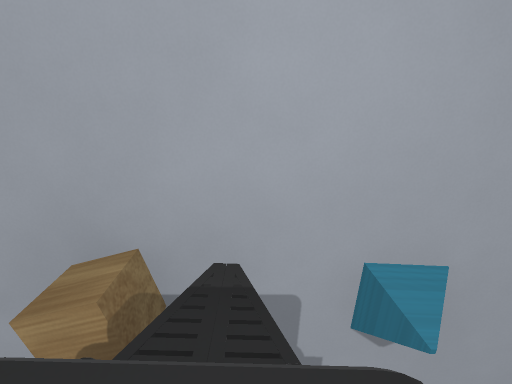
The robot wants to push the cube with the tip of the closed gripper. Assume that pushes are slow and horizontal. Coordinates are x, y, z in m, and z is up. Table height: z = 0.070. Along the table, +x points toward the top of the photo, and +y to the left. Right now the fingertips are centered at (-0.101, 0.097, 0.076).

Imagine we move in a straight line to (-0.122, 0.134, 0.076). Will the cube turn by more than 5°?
Yes
